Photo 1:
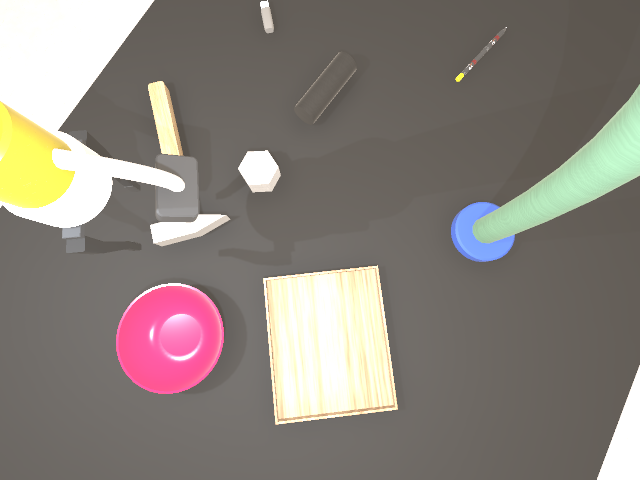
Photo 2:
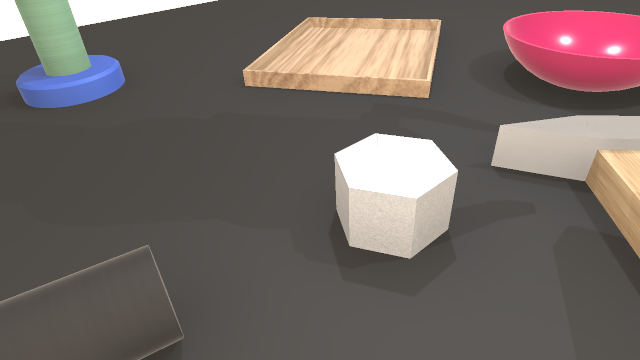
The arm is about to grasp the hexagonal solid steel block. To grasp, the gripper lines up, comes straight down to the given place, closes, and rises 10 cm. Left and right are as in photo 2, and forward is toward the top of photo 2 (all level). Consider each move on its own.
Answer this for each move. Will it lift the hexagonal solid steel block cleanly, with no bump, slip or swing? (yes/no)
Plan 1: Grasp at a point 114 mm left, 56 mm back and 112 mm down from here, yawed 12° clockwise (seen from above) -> no
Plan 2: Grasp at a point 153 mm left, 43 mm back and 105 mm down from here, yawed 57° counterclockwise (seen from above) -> yes
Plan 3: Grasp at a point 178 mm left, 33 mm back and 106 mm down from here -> no
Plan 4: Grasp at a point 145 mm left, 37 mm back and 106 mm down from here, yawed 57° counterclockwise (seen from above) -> yes
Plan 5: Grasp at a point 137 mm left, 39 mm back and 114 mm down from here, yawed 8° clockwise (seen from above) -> no
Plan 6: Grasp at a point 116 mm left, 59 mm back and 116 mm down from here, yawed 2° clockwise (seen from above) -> no
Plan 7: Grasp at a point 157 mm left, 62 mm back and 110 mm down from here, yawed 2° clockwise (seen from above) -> no
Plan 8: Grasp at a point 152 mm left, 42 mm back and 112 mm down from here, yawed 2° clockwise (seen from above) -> yes
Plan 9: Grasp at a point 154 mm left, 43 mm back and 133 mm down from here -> no
